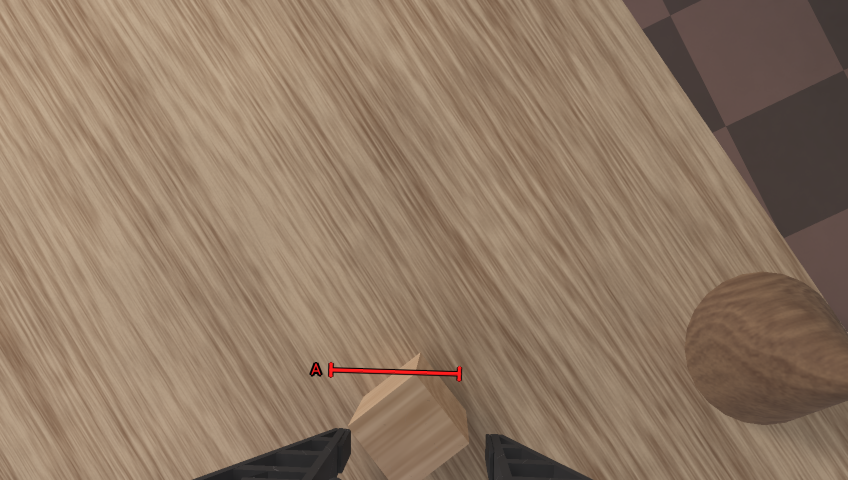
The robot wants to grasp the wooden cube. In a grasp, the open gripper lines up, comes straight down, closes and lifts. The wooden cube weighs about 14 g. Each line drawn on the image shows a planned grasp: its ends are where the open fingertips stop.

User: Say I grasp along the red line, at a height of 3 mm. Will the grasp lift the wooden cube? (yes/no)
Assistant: no
